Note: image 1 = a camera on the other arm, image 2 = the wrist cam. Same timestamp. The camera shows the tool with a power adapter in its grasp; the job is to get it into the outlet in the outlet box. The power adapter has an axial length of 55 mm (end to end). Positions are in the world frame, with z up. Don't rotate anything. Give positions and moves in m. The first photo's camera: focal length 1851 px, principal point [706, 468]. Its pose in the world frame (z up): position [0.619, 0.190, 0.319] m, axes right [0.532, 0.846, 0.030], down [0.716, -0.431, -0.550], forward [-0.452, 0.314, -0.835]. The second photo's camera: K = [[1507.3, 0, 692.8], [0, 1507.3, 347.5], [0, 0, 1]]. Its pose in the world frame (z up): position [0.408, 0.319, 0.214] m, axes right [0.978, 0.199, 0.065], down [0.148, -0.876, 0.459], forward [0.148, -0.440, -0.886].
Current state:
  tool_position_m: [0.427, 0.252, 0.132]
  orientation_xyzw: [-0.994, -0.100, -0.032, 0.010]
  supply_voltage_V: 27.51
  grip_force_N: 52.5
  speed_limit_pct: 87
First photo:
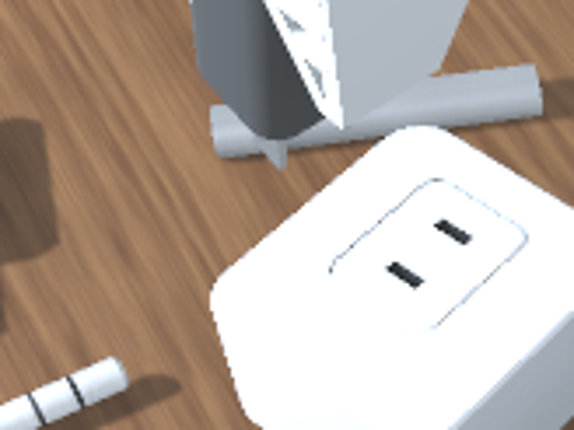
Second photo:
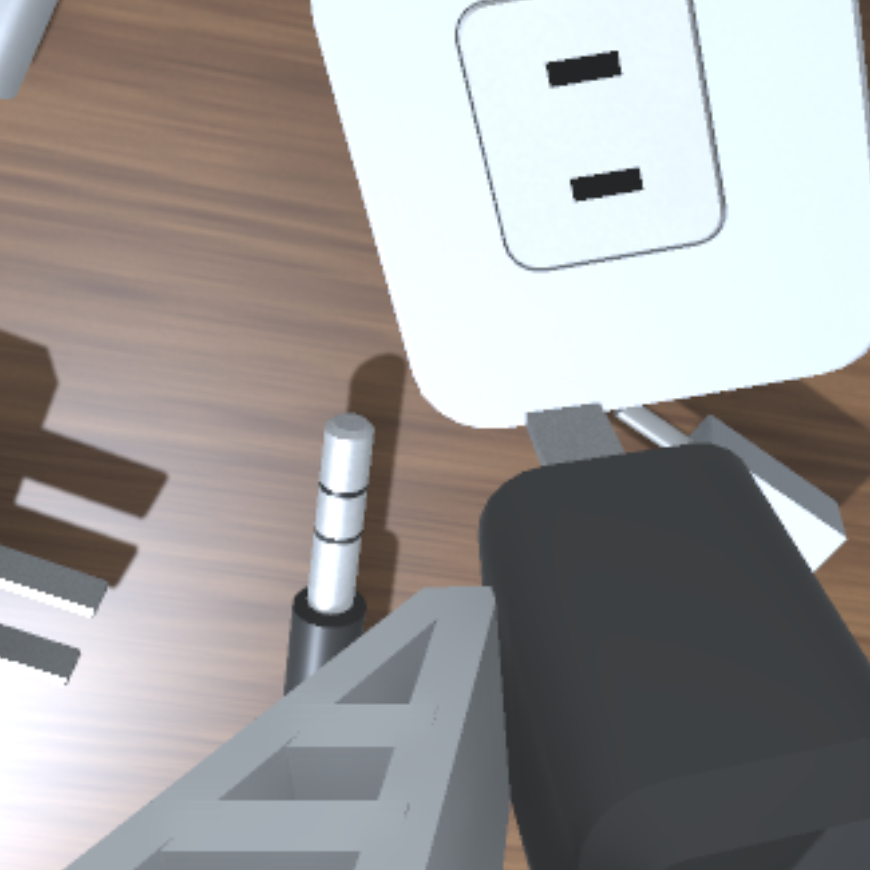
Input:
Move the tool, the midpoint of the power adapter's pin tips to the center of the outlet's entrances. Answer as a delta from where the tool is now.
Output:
[0.000, 0.018, -0.040]
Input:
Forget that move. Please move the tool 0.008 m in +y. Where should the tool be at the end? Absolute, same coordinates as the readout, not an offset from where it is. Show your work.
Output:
Now at [0.427, 0.252, 0.132]
Move by [0.000, 0.008, 0.000]
x: 0.427 + 0.000 = 0.427
y: 0.252 + 0.008 = 0.260
z: 0.132 + 0.000 = 0.132
=> [0.427, 0.260, 0.132]
